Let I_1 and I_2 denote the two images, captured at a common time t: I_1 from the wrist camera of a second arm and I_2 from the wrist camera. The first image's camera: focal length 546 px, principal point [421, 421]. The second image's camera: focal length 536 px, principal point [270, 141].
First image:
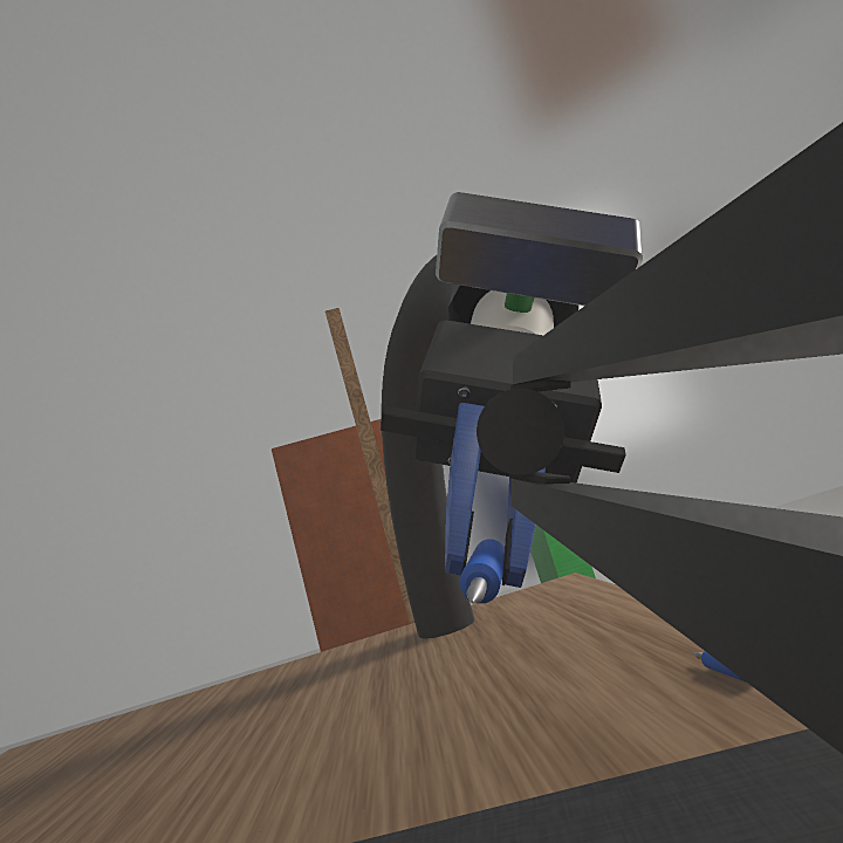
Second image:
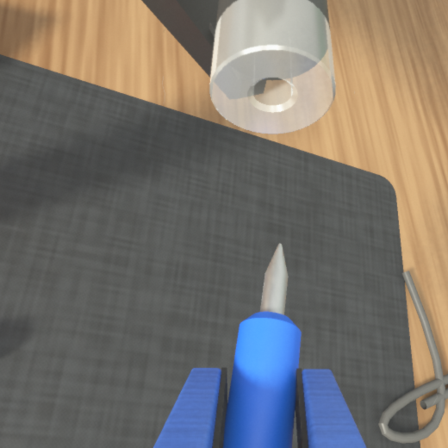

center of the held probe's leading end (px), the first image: [472, 602]
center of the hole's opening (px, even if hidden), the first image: [512, 431]
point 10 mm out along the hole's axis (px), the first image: [509, 431]
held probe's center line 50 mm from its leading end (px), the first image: [489, 558]
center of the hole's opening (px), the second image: [272, 95]
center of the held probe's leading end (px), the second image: [280, 244]
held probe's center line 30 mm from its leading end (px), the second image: [262, 399]
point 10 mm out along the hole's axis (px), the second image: [272, 150]
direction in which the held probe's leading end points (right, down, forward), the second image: [0.12, -0.77, 0.63]
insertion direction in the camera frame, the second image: [0.01, -0.78, 0.63]
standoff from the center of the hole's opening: 0.2 mm
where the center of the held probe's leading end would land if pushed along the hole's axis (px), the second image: [280, 243]
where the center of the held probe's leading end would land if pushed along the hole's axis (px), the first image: [472, 602]

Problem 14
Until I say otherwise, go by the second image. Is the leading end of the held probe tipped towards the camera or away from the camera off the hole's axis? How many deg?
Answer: away, 0.8 degrees

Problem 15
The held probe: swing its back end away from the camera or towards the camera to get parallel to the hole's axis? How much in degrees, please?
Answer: away, 0.8 degrees

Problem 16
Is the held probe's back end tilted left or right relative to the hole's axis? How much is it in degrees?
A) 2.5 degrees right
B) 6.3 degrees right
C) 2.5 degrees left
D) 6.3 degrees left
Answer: D

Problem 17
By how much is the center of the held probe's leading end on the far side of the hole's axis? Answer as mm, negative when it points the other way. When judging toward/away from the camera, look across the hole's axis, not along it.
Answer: 44.2

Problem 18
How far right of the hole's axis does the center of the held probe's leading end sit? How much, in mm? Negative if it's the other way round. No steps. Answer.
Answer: 1.2

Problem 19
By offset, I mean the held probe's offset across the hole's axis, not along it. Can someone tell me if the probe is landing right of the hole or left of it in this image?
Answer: It's landing right of it.

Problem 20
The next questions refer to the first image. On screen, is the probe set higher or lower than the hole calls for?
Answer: lower

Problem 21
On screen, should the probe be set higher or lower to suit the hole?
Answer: higher
